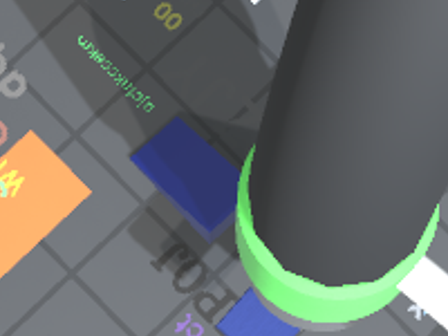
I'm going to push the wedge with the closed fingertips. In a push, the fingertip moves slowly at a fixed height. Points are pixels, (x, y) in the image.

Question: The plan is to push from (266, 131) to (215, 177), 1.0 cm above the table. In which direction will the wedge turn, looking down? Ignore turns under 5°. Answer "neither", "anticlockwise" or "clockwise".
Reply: neither
